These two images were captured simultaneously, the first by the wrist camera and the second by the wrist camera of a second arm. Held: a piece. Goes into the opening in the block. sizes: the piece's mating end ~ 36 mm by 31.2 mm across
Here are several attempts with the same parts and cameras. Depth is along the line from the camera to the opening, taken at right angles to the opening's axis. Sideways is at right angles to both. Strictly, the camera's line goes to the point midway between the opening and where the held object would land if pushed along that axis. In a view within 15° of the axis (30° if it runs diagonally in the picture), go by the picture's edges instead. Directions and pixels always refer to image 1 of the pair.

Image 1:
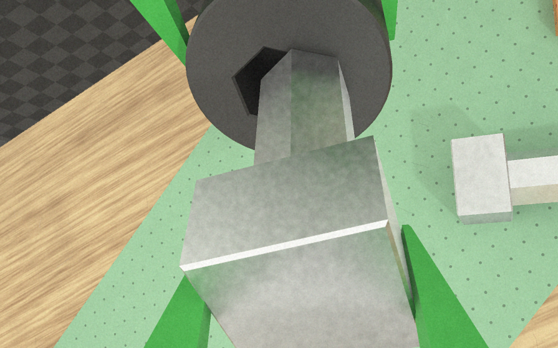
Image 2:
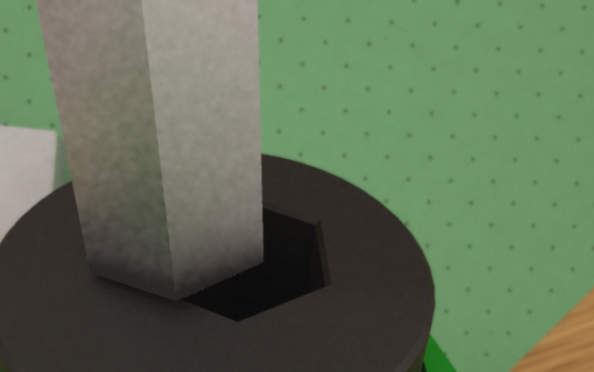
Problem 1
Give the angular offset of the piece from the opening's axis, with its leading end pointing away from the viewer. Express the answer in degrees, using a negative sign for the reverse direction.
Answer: 1

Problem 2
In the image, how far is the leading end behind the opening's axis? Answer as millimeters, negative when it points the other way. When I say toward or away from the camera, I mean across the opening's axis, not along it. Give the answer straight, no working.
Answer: -3
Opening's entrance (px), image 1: (279, 88)

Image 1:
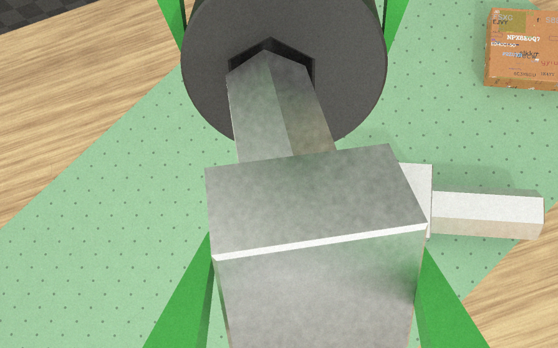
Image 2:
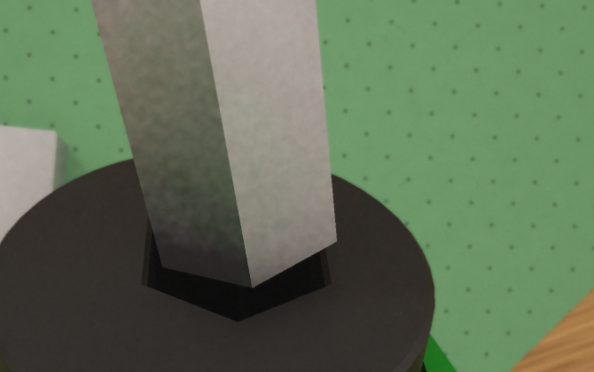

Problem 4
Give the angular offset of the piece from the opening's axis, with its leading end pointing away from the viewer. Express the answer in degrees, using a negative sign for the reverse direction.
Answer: 1

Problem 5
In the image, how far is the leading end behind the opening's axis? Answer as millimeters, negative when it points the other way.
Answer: 1
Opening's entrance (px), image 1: (272, 81)

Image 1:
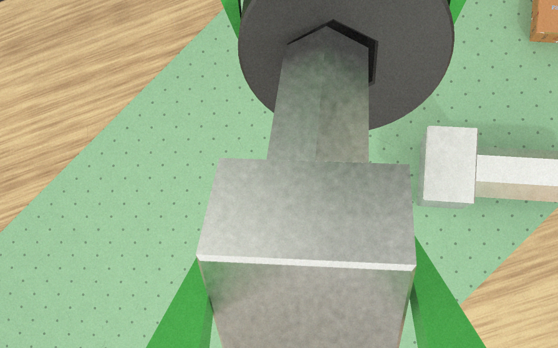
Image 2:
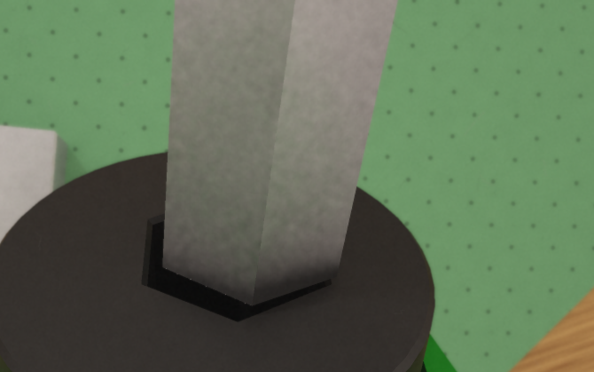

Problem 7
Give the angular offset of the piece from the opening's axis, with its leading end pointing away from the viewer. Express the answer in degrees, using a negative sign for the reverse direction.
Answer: 0

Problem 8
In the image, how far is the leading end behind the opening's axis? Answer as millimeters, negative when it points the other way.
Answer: -1
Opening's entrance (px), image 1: (332, 64)

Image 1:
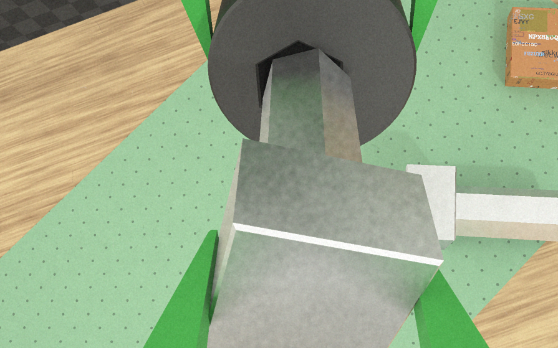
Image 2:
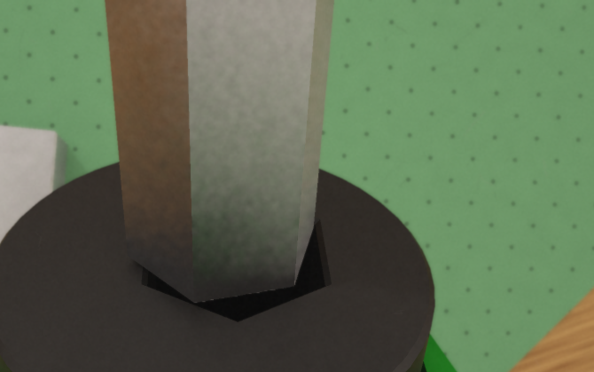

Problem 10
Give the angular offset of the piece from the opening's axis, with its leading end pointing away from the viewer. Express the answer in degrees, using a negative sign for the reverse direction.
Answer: 0

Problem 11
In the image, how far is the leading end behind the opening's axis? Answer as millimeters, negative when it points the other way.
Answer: 0
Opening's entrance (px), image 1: (299, 85)

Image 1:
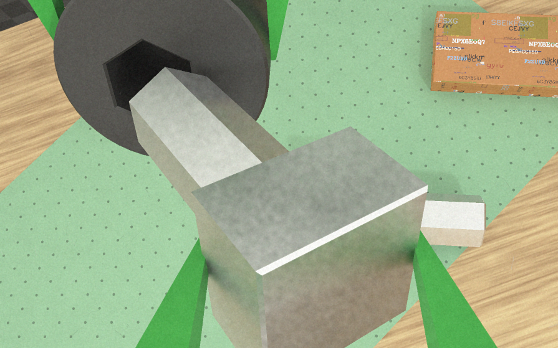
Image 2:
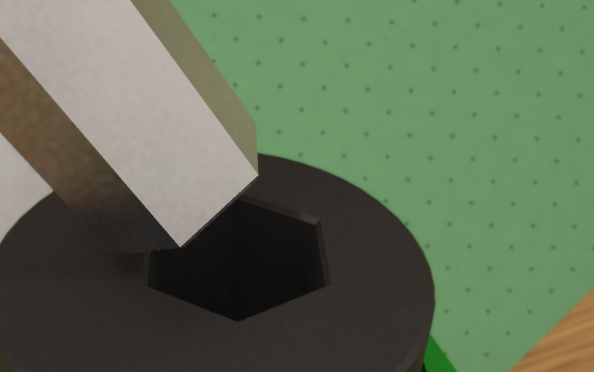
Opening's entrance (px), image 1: (152, 85)
